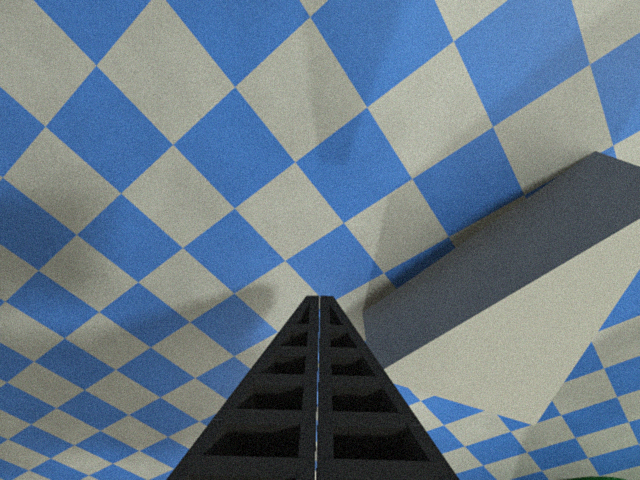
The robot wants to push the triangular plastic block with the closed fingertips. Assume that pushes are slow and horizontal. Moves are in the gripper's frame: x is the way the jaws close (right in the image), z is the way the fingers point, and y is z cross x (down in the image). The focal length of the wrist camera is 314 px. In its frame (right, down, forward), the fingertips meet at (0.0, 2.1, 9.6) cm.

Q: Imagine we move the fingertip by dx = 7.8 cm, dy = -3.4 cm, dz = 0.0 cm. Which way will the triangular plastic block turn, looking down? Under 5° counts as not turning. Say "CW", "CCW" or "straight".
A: CW
